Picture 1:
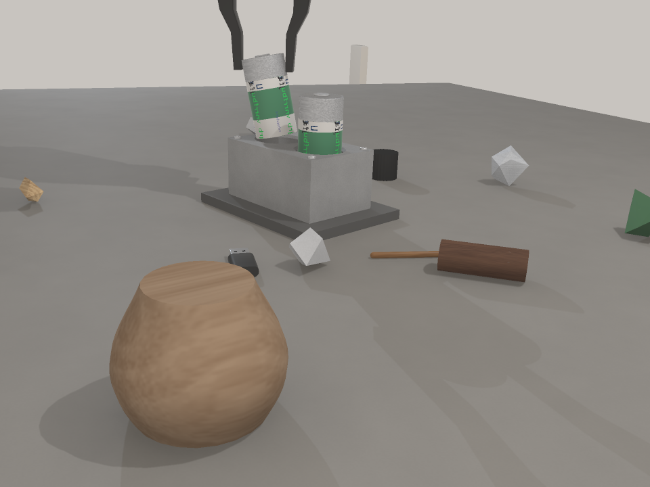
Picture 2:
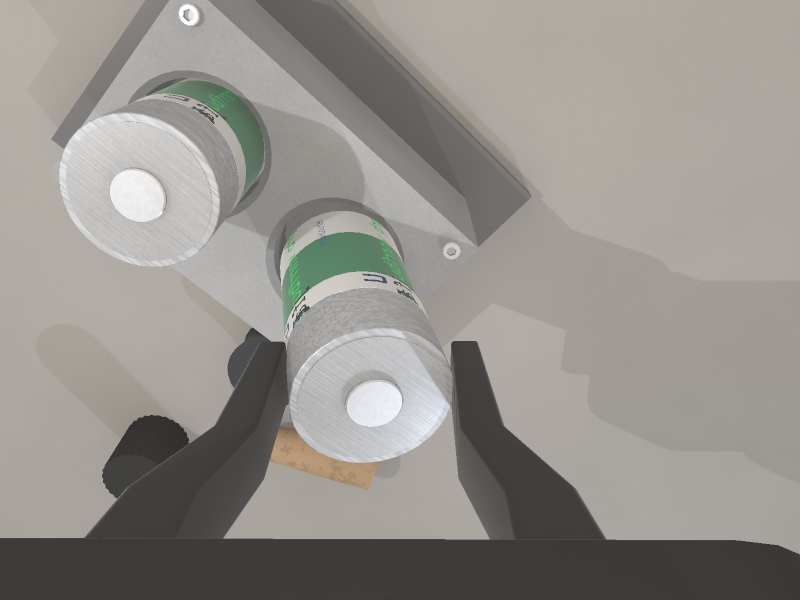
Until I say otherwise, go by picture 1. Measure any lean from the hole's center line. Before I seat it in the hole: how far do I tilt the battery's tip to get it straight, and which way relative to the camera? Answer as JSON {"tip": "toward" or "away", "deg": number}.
{"tip": "away", "deg": 4}
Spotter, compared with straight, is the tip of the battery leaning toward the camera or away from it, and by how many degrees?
Toward the camera, 4°
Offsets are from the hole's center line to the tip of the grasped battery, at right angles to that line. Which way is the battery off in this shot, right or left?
It's off to the left.
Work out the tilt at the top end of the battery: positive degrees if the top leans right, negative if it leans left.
-11°
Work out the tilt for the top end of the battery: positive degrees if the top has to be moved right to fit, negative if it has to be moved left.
+11°
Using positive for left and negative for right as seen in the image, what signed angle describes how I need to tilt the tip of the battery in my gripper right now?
11°
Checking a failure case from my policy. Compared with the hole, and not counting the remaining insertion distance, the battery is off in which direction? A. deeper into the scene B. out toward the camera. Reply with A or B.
B
